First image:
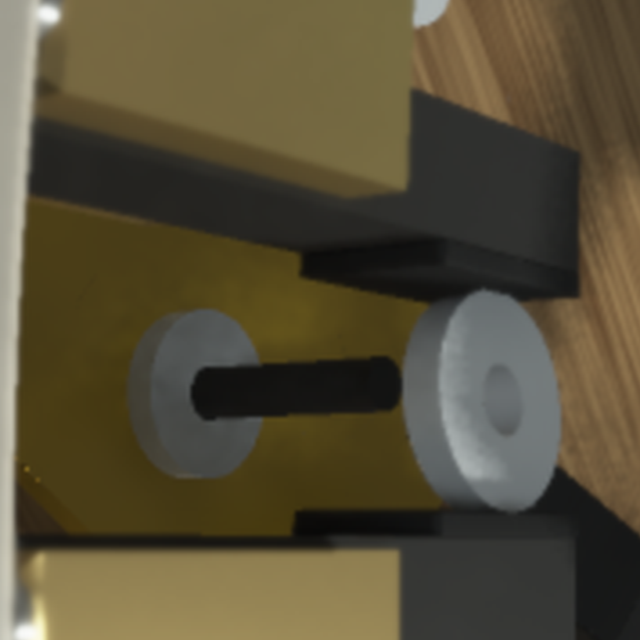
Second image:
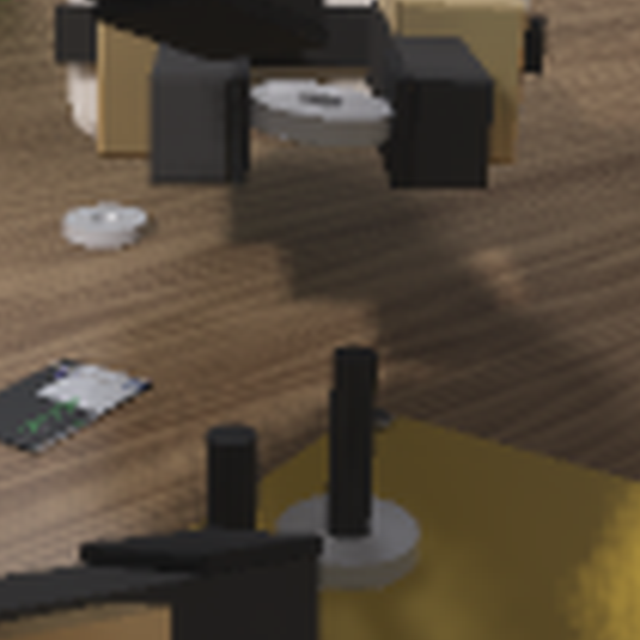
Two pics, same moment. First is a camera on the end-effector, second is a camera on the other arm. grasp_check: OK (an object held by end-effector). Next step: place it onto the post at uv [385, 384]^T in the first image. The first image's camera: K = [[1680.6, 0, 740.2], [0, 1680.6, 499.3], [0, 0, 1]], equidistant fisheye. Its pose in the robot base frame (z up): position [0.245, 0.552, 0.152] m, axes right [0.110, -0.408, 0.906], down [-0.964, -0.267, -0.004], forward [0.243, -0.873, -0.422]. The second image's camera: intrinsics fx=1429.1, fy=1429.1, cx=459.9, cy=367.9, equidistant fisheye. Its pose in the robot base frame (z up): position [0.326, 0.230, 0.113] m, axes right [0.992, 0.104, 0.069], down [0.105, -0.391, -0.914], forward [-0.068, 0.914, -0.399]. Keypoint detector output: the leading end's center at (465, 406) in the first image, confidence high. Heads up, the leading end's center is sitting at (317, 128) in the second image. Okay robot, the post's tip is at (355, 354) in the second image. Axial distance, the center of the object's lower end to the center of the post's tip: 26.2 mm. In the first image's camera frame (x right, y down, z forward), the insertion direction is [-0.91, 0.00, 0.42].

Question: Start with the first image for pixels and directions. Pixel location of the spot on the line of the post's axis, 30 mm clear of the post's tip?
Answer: (615, 373)
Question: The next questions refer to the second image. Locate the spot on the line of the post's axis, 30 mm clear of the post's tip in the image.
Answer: (365, 142)
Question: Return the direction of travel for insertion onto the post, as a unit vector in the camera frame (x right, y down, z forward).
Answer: [-0.07, 0.91, 0.40]
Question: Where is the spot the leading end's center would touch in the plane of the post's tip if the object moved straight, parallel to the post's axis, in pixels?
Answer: (311, 296)
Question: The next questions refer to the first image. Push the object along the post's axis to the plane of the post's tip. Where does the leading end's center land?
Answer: (256, 414)
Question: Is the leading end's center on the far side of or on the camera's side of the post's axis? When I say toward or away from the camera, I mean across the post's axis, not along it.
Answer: Camera's side
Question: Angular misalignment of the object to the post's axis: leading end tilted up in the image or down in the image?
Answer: Down
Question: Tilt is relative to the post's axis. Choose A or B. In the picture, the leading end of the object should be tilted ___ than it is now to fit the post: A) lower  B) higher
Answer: B
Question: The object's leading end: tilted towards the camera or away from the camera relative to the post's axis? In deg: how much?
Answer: Towards, 1.0°
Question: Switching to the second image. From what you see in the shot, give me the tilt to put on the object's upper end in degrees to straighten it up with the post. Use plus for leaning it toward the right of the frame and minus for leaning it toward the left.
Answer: -5.4°
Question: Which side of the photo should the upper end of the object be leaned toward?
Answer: The left.
